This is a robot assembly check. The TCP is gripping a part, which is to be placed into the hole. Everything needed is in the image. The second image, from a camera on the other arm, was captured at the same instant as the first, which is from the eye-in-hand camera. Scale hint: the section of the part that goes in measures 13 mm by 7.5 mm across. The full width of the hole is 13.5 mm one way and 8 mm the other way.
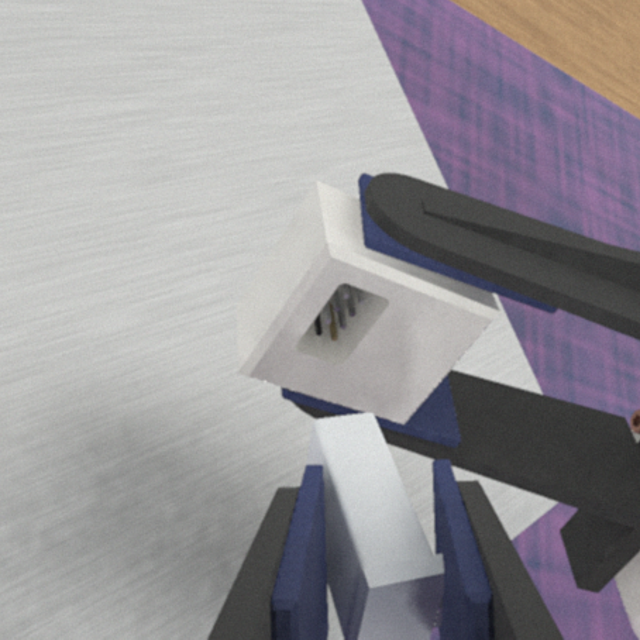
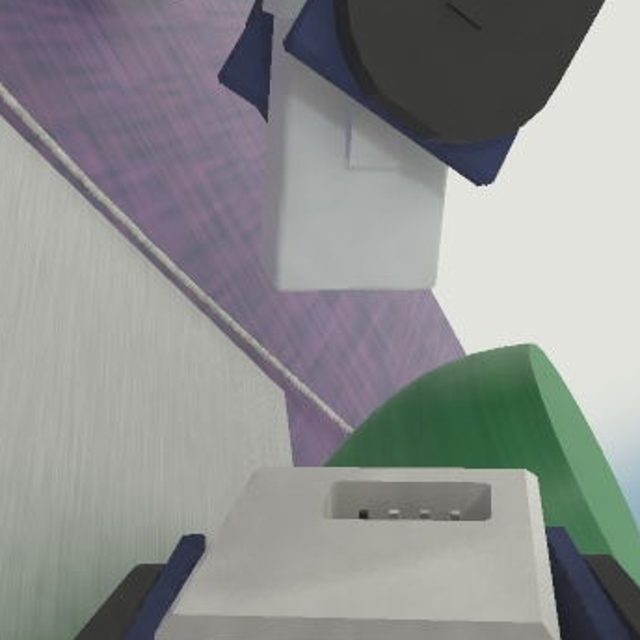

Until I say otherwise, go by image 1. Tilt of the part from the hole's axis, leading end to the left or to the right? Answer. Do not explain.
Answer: Left

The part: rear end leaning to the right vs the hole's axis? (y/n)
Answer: Yes

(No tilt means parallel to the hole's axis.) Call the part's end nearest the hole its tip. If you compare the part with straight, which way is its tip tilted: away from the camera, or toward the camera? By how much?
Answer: Away from the camera, 2 degrees

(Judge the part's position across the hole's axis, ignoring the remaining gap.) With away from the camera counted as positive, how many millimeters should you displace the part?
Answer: -3 mm

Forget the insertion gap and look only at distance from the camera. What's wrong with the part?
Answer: Too far from the camera.

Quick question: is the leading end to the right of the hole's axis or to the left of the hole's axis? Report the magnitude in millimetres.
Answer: 3 mm left

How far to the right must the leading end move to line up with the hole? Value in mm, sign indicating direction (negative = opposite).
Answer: 3

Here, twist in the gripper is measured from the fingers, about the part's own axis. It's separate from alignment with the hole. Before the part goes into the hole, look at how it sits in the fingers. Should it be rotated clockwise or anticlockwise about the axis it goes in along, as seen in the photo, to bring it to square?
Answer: It should be rotated anticlockwise.

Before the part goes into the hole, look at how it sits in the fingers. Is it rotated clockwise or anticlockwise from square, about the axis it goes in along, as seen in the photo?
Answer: It's rotated clockwise from square.

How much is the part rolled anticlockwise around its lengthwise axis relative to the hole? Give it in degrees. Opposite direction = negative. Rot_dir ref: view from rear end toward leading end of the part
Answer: 22

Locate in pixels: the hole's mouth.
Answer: (341, 325)

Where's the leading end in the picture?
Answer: (336, 454)

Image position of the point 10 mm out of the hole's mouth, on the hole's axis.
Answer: (350, 379)

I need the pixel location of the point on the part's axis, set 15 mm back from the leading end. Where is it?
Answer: (375, 562)

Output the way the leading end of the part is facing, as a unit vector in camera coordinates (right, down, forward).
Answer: [-0.31, -0.51, 0.81]

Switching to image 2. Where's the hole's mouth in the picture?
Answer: (407, 499)

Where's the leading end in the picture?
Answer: (346, 276)

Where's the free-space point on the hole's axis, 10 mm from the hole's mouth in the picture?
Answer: (405, 379)

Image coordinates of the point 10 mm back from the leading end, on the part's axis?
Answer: (356, 153)

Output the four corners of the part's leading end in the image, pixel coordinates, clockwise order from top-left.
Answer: (257, 263), (408, 262), (438, 290), (274, 292)

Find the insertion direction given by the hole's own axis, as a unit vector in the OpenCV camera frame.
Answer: [0.02, 0.99, 0.10]

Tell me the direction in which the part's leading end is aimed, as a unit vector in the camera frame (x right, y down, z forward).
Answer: [-0.09, 0.97, 0.22]

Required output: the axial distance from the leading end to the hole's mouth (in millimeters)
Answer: 18

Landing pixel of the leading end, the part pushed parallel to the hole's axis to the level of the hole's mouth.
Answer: (352, 497)

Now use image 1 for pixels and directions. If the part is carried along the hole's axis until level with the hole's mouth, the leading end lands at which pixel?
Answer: (322, 347)

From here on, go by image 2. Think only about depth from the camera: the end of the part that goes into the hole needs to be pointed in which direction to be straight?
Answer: Toward the camera

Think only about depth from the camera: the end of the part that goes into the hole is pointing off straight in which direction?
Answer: Away from the camera
